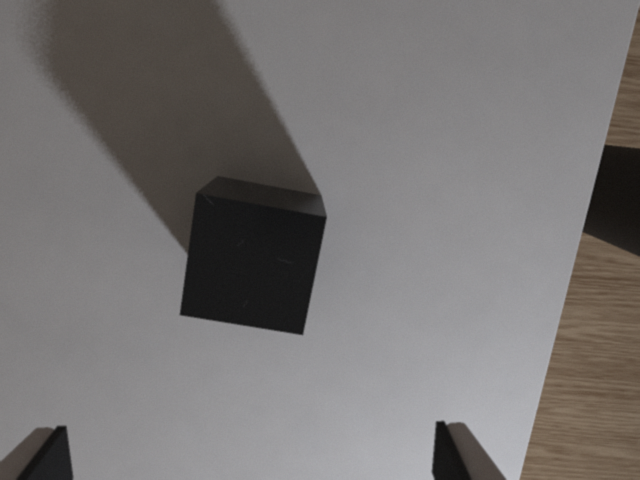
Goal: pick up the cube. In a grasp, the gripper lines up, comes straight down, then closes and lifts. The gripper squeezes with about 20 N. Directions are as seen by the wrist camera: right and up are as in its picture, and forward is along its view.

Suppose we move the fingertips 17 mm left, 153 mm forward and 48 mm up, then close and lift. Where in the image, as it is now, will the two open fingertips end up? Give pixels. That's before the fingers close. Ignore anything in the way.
[184, 238] and [337, 238]

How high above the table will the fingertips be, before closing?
18 mm

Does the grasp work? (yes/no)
yes

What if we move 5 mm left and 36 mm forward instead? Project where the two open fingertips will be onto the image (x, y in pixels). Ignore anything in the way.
[114, 399] and [388, 396]

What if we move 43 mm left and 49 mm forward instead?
[13, 386] and [268, 384]
